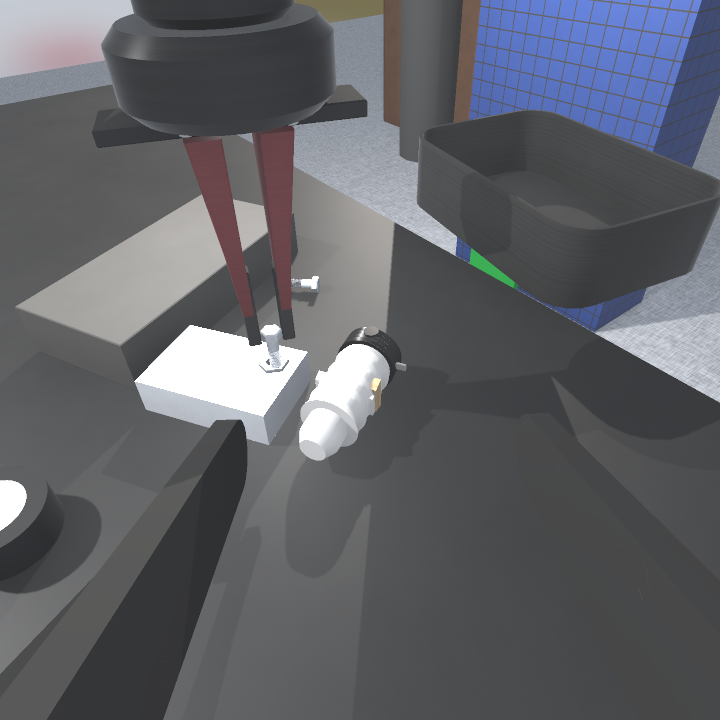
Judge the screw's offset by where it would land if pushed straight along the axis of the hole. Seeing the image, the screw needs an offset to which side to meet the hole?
The left

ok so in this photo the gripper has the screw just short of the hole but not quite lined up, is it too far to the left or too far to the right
too far to the right

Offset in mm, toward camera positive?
5.6 mm

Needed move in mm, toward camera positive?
-5.6 mm
